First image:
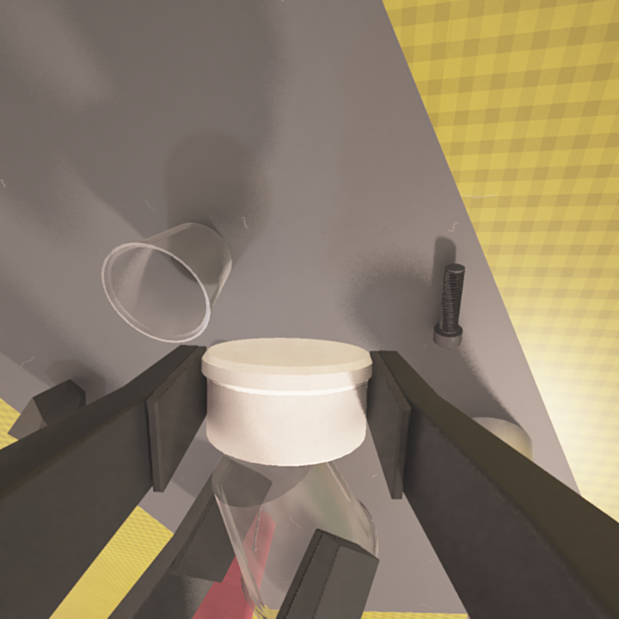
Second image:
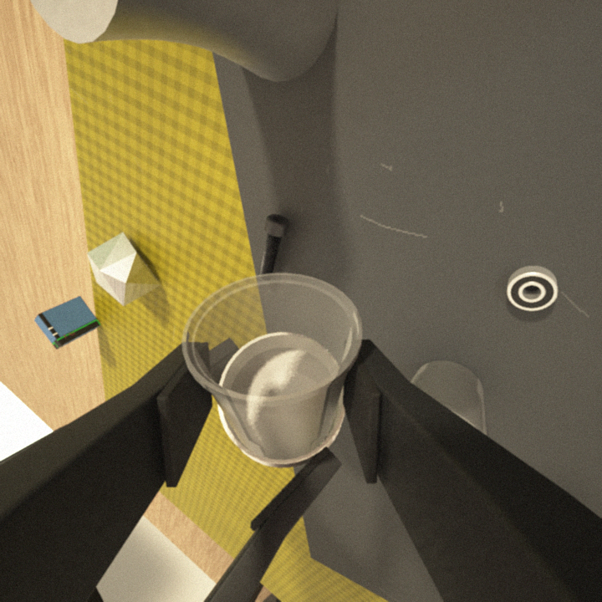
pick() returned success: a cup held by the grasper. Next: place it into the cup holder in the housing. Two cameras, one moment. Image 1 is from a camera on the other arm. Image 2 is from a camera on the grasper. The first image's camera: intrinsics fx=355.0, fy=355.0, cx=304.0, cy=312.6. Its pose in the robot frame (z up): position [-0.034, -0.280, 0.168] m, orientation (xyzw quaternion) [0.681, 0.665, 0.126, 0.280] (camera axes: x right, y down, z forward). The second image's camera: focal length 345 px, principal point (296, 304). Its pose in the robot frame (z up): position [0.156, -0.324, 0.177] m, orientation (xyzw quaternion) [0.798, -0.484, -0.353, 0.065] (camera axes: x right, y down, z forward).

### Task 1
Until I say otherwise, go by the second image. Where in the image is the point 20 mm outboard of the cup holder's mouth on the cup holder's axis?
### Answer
(279, 381)

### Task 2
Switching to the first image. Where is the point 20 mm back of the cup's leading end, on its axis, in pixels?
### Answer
(288, 506)

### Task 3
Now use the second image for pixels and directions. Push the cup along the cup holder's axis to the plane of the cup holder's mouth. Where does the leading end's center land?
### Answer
(283, 413)

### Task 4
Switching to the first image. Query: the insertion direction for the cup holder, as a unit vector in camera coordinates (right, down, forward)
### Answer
[0.03, -1.00, -0.07]

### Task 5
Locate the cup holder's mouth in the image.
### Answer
(286, 427)

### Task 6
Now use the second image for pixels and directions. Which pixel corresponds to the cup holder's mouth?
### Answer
(282, 392)

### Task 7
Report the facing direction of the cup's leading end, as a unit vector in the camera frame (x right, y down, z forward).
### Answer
[0.04, 0.76, 0.65]

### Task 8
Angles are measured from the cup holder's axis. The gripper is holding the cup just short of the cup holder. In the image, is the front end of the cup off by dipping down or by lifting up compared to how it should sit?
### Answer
down

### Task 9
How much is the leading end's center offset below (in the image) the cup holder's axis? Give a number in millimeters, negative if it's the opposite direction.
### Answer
7

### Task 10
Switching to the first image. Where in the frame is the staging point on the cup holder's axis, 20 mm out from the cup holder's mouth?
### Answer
(285, 490)

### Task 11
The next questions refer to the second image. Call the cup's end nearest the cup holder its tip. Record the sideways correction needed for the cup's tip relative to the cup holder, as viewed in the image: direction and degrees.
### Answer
Left, 2°

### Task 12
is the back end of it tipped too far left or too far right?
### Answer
left

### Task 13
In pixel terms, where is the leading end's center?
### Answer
(283, 410)

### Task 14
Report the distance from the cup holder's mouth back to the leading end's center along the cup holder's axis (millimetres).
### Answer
7

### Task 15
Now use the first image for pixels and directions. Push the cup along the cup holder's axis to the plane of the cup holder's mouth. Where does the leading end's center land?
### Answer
(266, 433)

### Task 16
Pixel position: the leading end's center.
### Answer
(265, 457)

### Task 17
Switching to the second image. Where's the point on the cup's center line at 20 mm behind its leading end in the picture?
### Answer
(278, 373)
